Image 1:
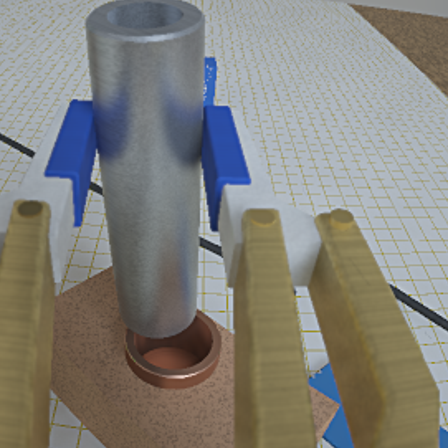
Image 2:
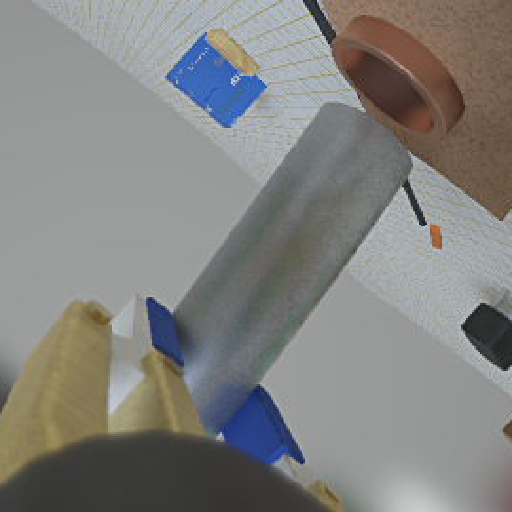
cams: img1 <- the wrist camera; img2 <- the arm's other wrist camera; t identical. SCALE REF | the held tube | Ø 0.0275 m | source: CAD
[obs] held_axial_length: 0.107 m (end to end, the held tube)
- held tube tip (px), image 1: (157, 306)
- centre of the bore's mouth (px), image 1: (173, 338)
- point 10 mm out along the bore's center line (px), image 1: (174, 320)
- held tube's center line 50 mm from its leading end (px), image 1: (152, 203)
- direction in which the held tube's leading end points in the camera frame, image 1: [0.00, 0.86, 0.51]
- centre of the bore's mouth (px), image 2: (386, 91)
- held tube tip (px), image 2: (367, 138)
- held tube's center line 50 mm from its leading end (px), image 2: (254, 295)
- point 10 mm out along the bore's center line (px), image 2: (362, 119)
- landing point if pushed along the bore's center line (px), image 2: (391, 109)
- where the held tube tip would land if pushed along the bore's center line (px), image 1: (156, 324)
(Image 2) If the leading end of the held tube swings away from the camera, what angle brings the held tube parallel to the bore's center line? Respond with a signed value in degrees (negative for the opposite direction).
-4
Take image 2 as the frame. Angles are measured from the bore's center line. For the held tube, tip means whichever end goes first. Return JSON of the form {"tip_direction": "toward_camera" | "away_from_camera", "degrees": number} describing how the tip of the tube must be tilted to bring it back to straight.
{"tip_direction": "toward_camera", "degrees": 4}
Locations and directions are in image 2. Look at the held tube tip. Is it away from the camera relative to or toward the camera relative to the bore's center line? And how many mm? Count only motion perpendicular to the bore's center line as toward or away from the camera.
away, 7.7 mm
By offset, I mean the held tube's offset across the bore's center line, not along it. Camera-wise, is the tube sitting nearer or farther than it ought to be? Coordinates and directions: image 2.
farther
